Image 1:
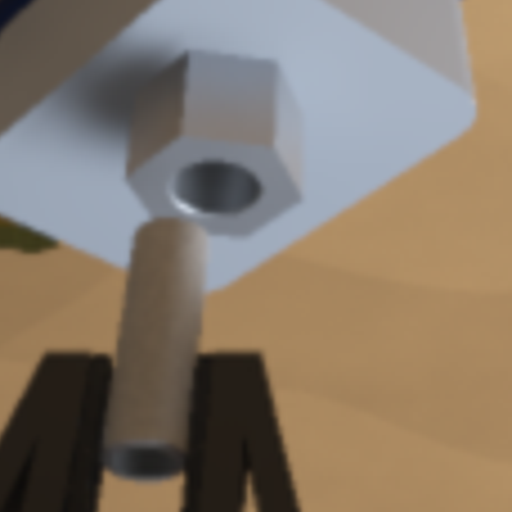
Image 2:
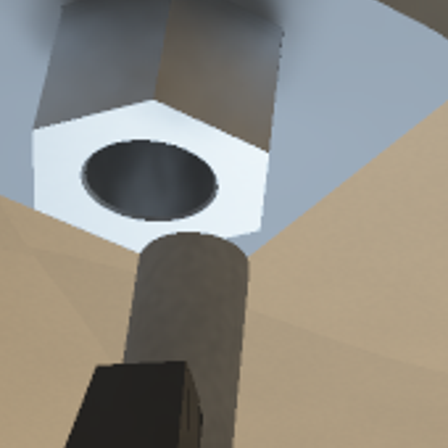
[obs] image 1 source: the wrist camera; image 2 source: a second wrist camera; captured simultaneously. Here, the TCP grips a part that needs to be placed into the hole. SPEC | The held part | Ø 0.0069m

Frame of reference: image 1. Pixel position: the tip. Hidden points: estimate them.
(171, 240)
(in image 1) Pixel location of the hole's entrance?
(215, 189)
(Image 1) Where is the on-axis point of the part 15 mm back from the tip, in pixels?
(151, 405)
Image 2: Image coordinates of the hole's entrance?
(149, 181)
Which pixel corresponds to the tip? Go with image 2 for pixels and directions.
(194, 264)
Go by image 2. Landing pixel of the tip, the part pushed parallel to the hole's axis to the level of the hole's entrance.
(210, 150)
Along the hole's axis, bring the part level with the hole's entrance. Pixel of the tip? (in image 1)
(178, 161)
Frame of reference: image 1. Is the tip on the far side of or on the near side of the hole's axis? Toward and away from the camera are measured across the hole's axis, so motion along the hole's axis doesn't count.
near side
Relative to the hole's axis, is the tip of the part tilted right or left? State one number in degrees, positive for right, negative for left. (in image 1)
1
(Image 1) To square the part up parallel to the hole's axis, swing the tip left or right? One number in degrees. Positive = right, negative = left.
-1
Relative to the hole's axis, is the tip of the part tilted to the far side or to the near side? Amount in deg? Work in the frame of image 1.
far side, 1°
